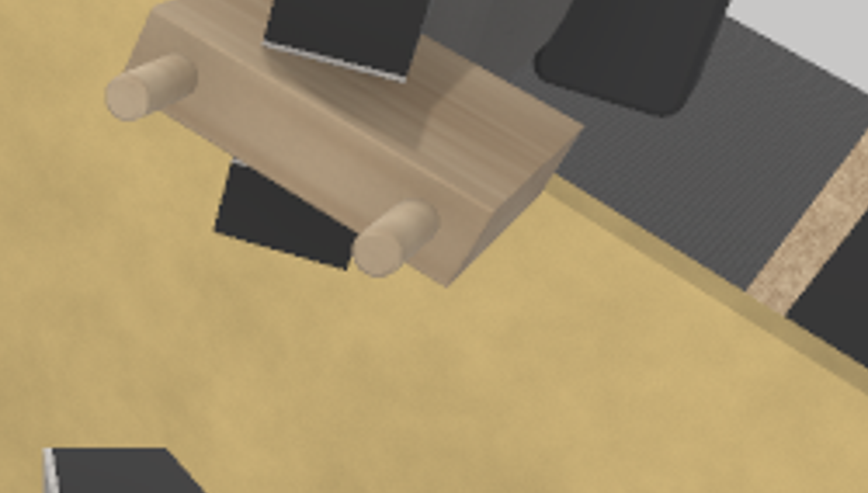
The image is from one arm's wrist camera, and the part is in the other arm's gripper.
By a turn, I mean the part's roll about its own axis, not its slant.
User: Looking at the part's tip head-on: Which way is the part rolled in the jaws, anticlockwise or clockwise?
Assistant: clockwise
